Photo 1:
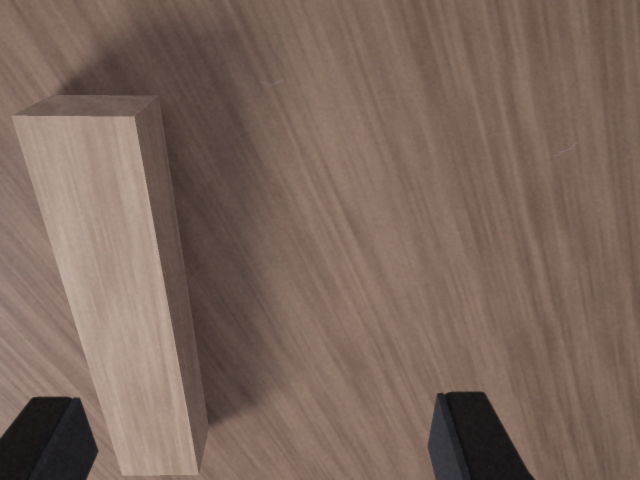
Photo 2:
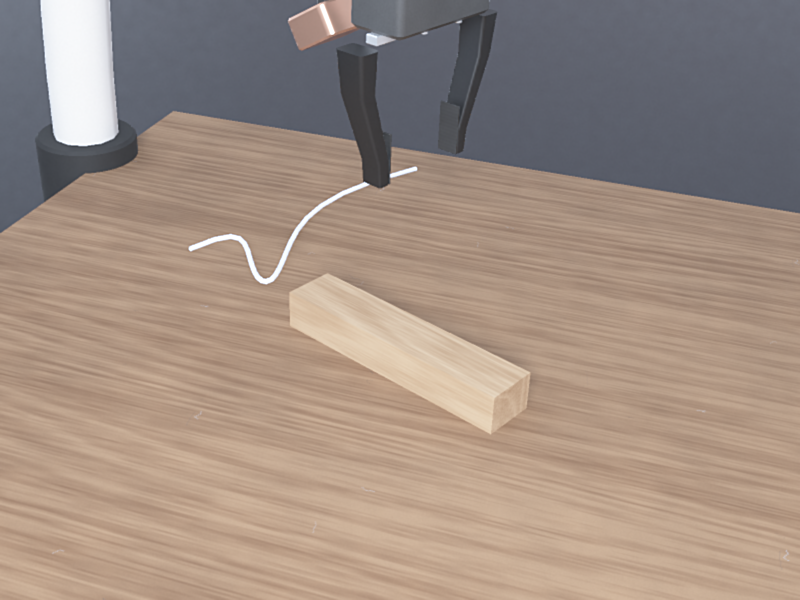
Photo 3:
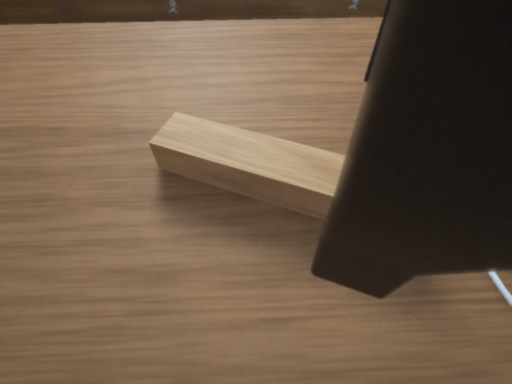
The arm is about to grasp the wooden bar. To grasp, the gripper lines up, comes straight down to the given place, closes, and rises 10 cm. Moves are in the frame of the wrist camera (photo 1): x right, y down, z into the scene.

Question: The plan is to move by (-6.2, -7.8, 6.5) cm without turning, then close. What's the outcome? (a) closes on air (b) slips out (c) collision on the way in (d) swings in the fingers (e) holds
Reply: e
